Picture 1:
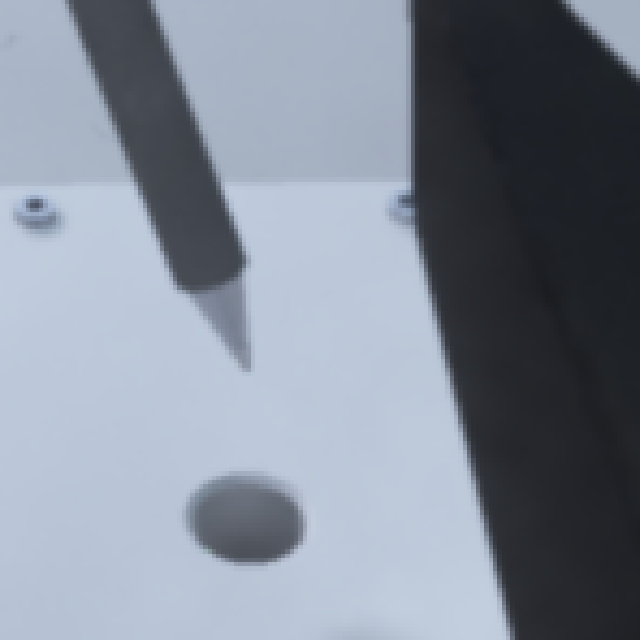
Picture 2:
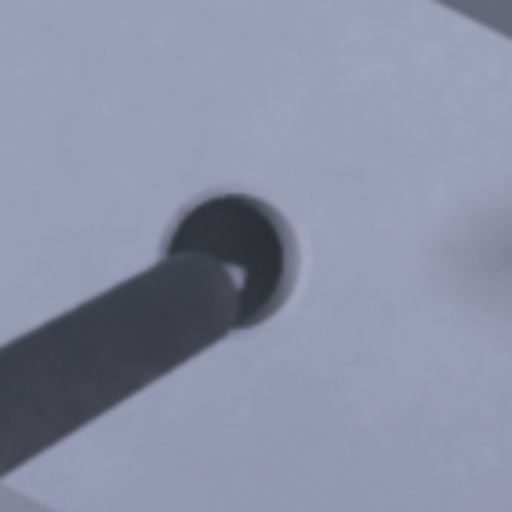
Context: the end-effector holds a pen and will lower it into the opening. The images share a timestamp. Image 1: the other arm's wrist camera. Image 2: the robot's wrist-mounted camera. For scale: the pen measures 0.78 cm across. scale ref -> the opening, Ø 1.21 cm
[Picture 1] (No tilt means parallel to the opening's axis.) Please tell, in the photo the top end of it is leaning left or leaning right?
left

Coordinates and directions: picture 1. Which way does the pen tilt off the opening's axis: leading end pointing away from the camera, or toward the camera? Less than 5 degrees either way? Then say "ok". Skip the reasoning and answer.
toward

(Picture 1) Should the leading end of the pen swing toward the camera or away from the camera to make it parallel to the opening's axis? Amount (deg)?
14 degrees away

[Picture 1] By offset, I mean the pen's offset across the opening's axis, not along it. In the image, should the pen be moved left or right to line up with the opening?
Right

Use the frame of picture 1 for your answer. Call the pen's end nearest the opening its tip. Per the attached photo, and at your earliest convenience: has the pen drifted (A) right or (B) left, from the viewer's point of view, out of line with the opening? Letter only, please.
B
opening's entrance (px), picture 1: [249, 518]
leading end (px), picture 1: [248, 370]
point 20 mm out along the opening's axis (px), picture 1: [257, 378]
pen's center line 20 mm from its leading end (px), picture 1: [184, 199]
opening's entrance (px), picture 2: [233, 262]
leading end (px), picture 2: [241, 272]
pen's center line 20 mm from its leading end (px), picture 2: [153, 322]
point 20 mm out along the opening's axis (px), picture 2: [248, 262]
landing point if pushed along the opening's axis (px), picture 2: [226, 271]
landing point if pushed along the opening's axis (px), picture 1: [239, 516]
